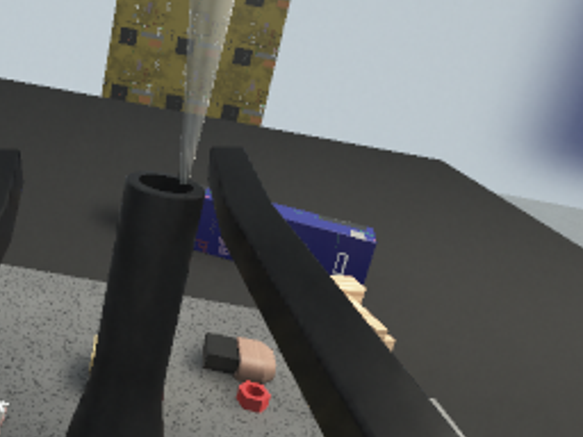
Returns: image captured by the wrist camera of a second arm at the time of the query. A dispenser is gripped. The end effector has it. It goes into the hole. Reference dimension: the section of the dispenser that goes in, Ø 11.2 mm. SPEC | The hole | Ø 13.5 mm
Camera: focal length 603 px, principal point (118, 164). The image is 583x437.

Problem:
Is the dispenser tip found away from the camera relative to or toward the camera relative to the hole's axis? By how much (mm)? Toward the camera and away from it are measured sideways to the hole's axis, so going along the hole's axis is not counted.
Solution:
away, 2 mm
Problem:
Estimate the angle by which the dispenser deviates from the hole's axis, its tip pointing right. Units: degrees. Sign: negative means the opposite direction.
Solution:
3
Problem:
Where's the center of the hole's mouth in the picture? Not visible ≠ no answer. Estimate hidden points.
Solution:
(165, 183)
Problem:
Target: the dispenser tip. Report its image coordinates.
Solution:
(183, 183)
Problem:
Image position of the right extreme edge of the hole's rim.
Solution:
(193, 189)
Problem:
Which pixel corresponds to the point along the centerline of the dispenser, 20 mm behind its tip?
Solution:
(195, 102)
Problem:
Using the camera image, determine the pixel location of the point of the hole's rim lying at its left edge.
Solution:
(138, 177)
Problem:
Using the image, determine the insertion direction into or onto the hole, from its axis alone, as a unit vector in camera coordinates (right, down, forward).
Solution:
[-0.16, 0.95, 0.27]
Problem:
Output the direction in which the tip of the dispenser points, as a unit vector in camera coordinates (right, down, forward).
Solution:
[-0.13, 0.98, 0.17]
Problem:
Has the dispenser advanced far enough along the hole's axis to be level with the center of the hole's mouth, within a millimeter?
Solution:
yes
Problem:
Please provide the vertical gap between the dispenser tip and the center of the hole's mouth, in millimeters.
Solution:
0 mm
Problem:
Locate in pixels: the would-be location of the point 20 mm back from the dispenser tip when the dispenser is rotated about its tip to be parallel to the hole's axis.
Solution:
(199, 103)
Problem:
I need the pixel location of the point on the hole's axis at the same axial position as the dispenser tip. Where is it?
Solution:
(166, 182)
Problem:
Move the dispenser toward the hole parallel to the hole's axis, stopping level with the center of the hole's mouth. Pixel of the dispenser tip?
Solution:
(182, 184)
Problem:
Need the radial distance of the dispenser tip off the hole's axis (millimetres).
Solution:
5 mm
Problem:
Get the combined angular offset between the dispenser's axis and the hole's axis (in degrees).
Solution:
6°
